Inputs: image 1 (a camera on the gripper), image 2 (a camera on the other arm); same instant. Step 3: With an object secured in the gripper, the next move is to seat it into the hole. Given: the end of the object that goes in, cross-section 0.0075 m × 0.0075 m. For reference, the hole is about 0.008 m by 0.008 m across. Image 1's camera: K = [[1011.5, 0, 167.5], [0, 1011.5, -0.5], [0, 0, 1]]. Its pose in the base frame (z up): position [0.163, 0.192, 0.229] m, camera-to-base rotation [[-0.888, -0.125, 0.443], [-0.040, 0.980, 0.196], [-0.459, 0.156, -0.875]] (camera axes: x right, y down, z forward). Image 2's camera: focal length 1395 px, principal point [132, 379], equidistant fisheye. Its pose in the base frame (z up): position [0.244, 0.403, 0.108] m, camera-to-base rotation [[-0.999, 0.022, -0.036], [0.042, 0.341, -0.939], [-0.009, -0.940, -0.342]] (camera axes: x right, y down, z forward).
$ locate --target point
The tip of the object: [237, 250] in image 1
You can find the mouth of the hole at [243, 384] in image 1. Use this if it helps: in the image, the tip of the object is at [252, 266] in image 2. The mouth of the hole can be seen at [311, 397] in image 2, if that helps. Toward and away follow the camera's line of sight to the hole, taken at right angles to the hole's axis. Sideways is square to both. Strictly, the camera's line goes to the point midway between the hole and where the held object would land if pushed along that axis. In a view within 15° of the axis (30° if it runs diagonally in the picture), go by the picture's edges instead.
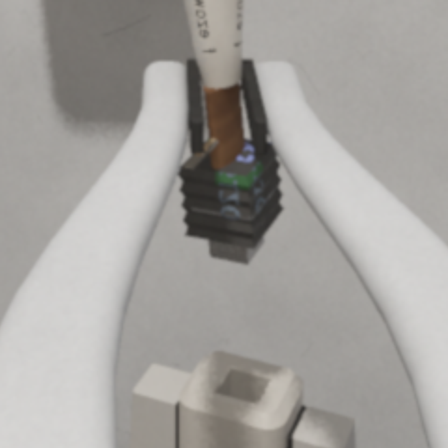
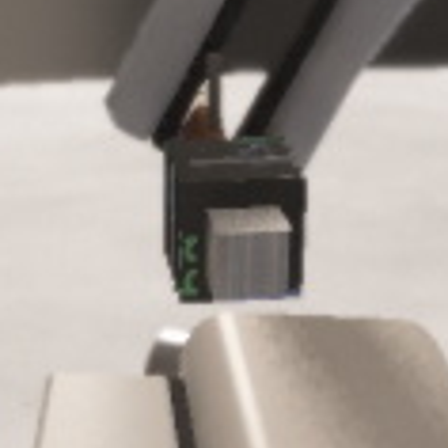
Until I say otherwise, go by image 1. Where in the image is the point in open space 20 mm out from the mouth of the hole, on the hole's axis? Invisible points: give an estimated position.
[245, 289]
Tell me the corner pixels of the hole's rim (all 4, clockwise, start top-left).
[231, 367], [271, 377], [257, 403], [215, 391]
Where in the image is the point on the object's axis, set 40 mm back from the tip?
[218, 42]
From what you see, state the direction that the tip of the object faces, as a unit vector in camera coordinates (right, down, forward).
[0.10, 0.94, 0.32]
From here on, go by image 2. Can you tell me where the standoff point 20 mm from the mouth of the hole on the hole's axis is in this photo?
[277, 304]
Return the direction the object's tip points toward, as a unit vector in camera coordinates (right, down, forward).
[0.11, 0.50, -0.86]
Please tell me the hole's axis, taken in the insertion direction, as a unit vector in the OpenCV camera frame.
[0.04, 0.42, -0.91]
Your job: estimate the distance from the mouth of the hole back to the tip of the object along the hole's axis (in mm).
28 mm
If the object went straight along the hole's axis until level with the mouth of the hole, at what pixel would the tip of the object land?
[294, 387]
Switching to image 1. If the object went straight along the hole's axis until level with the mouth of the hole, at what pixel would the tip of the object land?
[234, 385]
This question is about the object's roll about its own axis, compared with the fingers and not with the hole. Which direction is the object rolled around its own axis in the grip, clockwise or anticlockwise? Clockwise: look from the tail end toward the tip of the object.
clockwise
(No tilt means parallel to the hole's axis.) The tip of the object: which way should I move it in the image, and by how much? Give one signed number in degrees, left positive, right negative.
6°
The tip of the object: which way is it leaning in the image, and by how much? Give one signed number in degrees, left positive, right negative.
-6°
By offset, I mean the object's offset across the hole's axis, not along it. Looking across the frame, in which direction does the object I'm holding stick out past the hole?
To the left.
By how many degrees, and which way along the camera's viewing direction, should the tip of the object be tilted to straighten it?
3° toward the camera
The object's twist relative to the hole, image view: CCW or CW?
CW
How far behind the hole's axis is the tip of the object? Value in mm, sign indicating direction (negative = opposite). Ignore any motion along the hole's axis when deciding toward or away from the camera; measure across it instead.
0
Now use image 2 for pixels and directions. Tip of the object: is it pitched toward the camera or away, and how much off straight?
Away, 6°
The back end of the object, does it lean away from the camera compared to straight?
No
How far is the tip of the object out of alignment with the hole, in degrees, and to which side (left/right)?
2 degrees, right
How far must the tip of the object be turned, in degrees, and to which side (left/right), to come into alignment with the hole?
2 degrees, left
